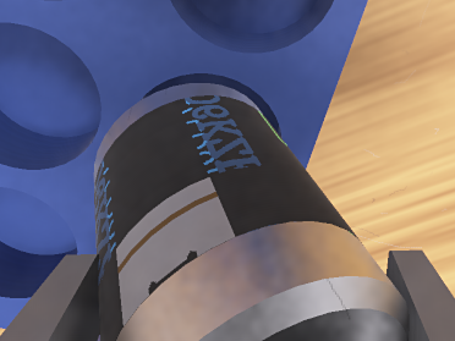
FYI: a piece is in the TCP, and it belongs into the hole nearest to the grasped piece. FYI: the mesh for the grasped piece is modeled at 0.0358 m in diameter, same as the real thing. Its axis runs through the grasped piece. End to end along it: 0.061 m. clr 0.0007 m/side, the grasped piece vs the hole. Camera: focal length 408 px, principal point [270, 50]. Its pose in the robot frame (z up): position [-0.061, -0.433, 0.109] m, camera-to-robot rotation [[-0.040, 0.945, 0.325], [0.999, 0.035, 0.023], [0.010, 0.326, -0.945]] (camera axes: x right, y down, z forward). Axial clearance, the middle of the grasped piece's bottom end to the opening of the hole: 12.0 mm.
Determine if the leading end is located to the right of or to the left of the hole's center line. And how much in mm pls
left, 3.2 mm
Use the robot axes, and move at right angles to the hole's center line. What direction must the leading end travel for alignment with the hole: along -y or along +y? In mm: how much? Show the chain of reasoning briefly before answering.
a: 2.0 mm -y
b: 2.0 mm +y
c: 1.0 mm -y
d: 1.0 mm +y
Move right ≈ 3.2 mm, along [0.26, 0.97, 0.00]
Move to the far side ≈ 4.1 mm, along [0.97, -0.26, 0.00]
y: 3.2 × 0.97 + 4.1 × -0.26 = 2.0 mm
Final answer: b
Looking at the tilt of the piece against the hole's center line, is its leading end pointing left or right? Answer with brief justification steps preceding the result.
Leading end at [186, 156]
30 mm back along its center line: [231, 275]
If it were straight, that would be at [147, 279]
The difference has a component of 81.2 px right
At about 7.01 px/mm, that's 81.2 / 7.01 = 11.6 mm
Its rear end leans asin(11.6 / 30) = 23° that way, so its leading end points left
Final answer: left
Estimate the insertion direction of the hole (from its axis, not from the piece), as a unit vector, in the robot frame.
[0.00, 0.00, -1.00]
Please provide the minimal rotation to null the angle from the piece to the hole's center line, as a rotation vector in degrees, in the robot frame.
[23, -3, 0]
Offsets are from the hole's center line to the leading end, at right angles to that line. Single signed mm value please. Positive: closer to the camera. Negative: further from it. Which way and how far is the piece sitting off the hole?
4.1
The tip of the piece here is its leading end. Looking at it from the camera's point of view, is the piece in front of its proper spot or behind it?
front
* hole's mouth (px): [204, 145]
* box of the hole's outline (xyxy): [126, 74, 281, 208]
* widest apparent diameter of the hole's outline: 156 px
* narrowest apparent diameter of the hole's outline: 134 px
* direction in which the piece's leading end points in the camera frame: [-0.39, -0.36, 0.85]
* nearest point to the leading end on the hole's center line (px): [196, 175]
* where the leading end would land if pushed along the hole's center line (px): [196, 127]
